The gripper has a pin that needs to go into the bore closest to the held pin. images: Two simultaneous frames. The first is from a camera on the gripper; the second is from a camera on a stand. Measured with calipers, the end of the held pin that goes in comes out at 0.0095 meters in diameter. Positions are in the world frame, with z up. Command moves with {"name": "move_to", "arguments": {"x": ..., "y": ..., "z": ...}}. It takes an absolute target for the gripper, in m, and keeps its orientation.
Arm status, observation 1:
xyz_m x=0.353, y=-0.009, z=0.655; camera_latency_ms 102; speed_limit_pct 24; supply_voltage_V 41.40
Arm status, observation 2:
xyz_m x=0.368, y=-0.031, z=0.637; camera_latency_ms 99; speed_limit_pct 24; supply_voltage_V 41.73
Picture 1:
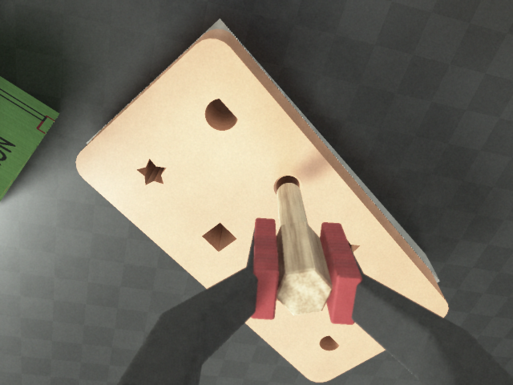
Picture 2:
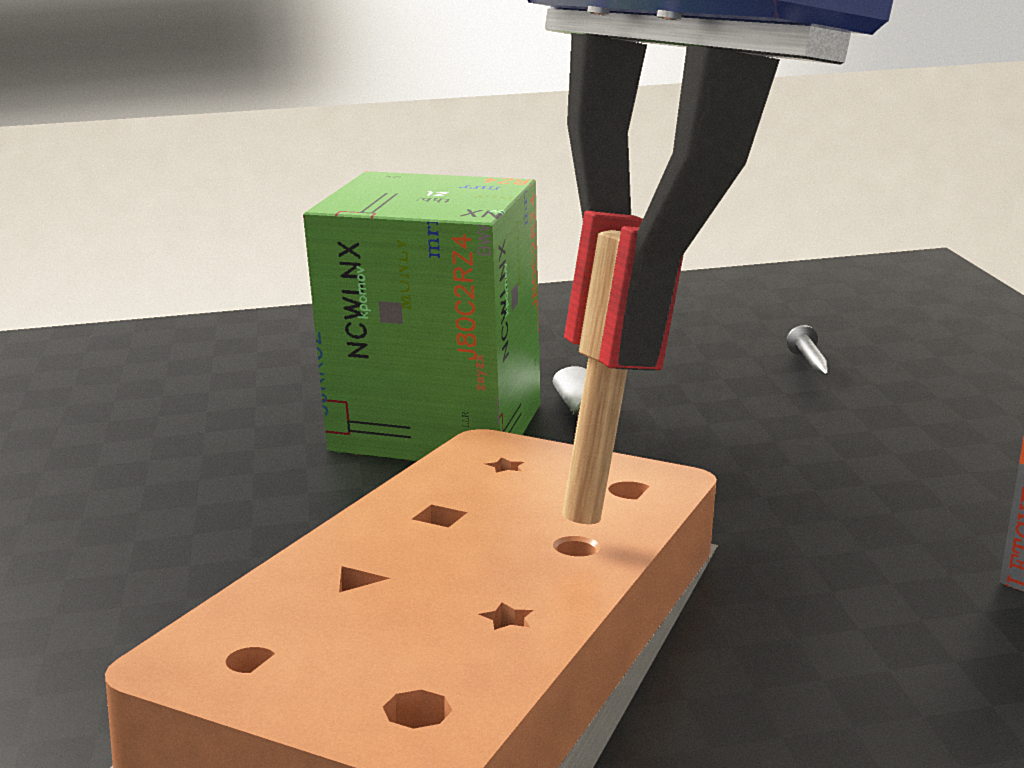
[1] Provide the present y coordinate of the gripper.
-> -0.031 m
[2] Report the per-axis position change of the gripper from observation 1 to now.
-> x=0.015, y=-0.022, z=-0.018
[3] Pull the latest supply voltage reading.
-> 41.73 V
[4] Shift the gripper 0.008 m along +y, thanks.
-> {"name": "move_to", "arguments": {"x": 0.368, "y": -0.023, "z": 0.637}}
